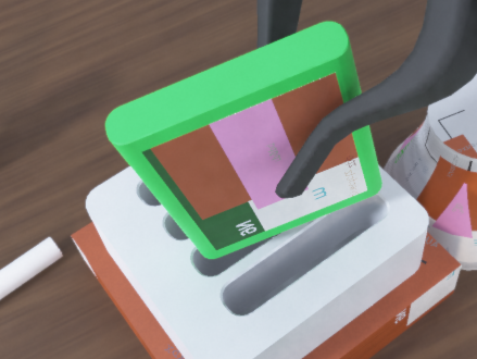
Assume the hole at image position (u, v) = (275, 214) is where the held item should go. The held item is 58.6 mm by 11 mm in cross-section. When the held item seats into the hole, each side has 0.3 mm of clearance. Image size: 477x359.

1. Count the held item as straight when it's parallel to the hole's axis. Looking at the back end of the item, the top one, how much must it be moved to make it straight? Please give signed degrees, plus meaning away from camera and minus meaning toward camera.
+4.8°

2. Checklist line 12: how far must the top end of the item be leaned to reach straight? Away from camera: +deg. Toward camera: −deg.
4.8°

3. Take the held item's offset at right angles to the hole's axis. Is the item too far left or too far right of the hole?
right

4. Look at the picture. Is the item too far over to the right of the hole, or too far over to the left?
right

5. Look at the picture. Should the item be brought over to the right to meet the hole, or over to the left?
left

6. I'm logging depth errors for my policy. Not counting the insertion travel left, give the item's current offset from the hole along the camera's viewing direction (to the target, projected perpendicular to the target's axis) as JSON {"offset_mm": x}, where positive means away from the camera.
{"offset_mm": -4.0}

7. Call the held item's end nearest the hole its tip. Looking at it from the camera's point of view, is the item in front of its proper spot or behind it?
front

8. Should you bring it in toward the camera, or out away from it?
Out away from it

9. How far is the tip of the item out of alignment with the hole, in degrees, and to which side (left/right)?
9.9 degrees, right

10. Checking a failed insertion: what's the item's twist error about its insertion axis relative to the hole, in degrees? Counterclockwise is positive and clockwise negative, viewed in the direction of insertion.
-20.0°

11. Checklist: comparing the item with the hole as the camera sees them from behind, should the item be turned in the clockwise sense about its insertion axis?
No

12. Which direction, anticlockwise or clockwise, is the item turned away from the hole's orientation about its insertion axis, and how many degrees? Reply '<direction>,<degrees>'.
clockwise,20.0

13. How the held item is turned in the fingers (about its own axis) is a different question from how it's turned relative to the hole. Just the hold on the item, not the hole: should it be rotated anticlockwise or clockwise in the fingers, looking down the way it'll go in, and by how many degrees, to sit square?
Anticlockwise, 19.9°
